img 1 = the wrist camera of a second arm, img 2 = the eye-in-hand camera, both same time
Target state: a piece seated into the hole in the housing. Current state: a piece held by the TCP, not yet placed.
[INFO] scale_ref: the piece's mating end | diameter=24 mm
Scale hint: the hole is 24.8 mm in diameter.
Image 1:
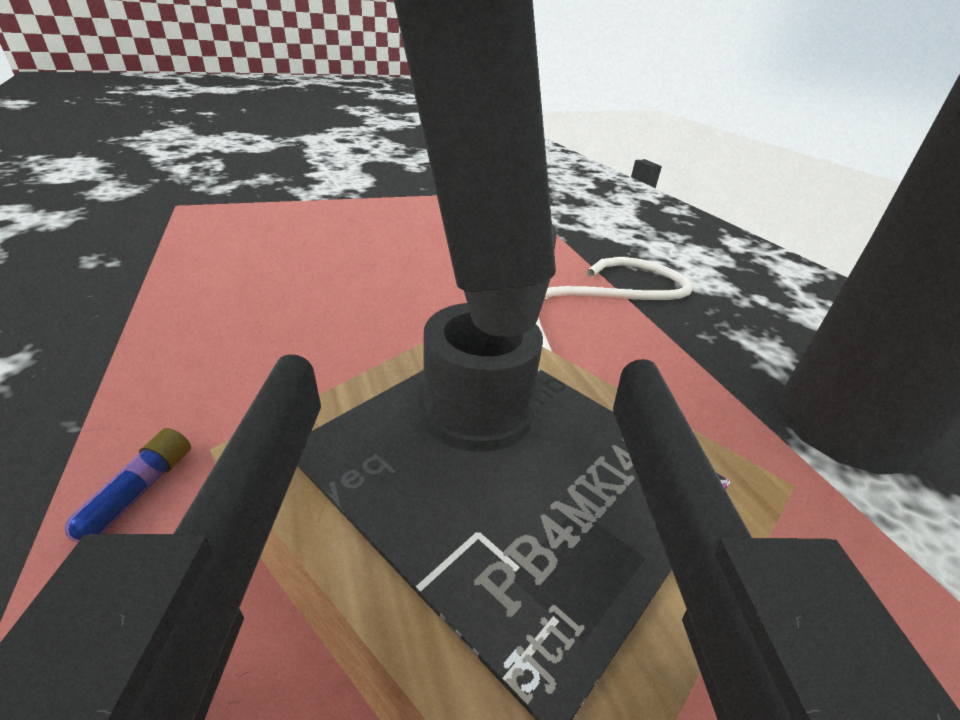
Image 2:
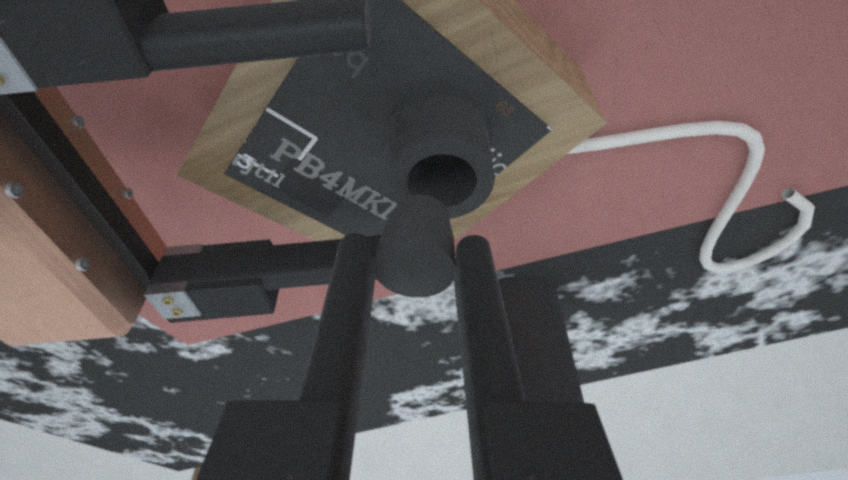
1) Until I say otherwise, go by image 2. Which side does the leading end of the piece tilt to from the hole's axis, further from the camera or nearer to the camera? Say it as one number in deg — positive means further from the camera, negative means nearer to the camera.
6

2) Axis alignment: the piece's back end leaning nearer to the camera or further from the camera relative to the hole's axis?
nearer

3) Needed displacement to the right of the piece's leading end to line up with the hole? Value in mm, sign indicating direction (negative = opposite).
7.5

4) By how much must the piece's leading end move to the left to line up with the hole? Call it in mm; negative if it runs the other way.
-7.5

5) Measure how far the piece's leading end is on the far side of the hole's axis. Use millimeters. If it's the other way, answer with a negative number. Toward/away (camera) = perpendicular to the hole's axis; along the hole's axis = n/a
5.4
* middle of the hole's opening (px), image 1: (483, 332)
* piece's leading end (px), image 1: (504, 315)
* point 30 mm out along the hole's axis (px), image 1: (492, 242)
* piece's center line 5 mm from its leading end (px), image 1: (504, 301)
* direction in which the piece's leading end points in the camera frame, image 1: [0.03, 0.74, 0.67]
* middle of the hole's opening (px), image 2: (441, 182)
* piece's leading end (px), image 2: (421, 216)
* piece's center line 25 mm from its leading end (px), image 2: (414, 268)
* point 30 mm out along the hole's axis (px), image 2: (444, 246)
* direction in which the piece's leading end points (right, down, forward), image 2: [0.08, -0.68, 0.73]
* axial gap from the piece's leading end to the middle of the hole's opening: 11.4 mm
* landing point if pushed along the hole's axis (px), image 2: (421, 194)
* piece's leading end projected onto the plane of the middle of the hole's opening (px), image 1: (500, 348)
